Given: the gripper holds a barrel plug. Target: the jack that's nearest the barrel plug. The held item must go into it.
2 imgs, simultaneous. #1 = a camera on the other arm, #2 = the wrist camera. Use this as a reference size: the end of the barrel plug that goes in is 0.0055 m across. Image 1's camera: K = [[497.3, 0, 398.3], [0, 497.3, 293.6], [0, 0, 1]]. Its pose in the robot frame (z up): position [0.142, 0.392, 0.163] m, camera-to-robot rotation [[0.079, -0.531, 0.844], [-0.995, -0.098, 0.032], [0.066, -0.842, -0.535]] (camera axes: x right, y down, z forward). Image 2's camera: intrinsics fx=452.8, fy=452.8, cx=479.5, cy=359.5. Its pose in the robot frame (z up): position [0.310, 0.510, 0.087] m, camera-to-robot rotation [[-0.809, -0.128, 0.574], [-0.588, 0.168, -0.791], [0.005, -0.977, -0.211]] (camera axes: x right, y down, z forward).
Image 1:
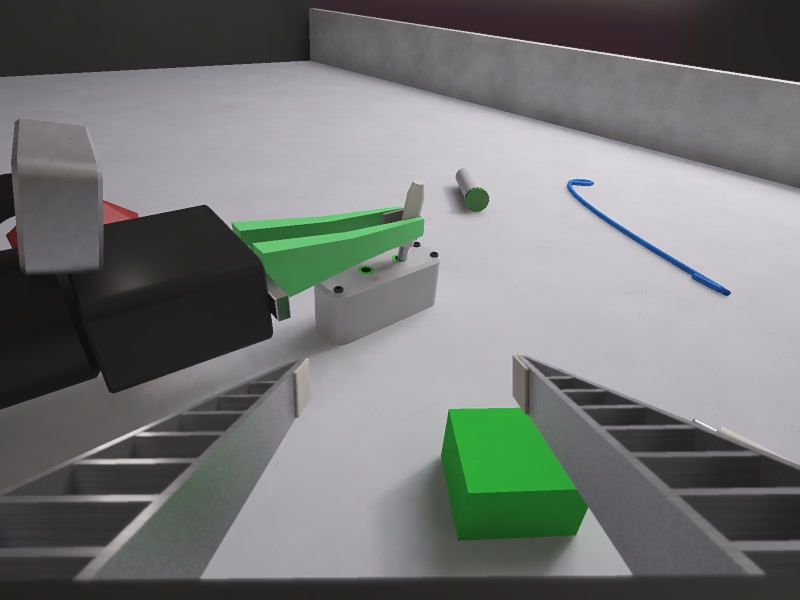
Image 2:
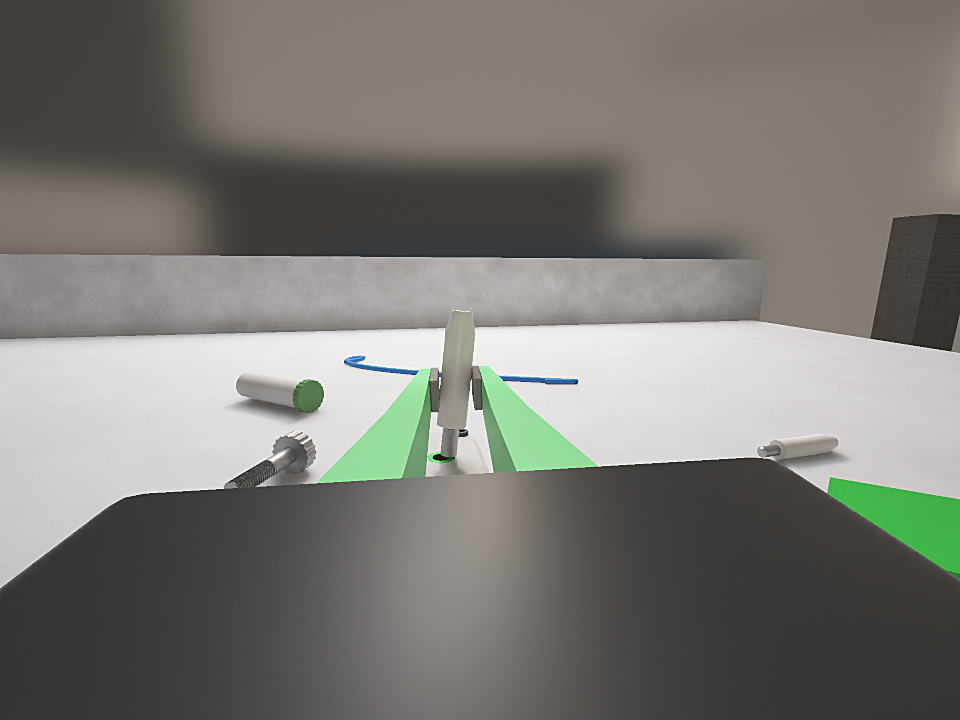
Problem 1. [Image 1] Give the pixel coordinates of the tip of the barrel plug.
[401, 259]

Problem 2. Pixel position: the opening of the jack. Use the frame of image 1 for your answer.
[399, 257]

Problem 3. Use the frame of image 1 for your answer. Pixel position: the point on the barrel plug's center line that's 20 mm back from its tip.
[408, 229]

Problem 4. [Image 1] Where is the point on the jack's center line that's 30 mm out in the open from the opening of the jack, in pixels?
[403, 211]

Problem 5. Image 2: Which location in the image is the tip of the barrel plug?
[448, 456]

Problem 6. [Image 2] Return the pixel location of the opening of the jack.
[441, 457]

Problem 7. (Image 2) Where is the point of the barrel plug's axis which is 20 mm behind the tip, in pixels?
[453, 398]

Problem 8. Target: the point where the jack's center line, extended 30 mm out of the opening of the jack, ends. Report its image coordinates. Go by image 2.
[439, 370]

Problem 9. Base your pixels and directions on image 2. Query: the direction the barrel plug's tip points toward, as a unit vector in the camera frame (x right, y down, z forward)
[-0.10, 0.99, 0.13]

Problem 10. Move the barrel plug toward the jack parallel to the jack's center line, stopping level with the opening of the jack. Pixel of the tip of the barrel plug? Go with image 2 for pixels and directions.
[448, 457]

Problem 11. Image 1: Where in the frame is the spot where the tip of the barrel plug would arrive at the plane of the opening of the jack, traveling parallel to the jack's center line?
[401, 259]

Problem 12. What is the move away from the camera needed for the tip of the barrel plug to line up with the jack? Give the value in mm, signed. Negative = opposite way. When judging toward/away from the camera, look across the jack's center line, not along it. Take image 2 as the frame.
1

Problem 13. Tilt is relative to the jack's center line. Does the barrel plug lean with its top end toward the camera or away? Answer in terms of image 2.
away

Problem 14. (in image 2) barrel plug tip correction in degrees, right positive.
6

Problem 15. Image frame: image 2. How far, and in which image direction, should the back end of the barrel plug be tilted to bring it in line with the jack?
6° to the left

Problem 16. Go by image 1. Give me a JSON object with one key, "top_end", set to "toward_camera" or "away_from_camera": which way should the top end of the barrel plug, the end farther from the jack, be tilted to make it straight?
{"top_end": "away_from_camera"}

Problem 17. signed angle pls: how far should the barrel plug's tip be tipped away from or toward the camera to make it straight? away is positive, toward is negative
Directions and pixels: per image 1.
-2°
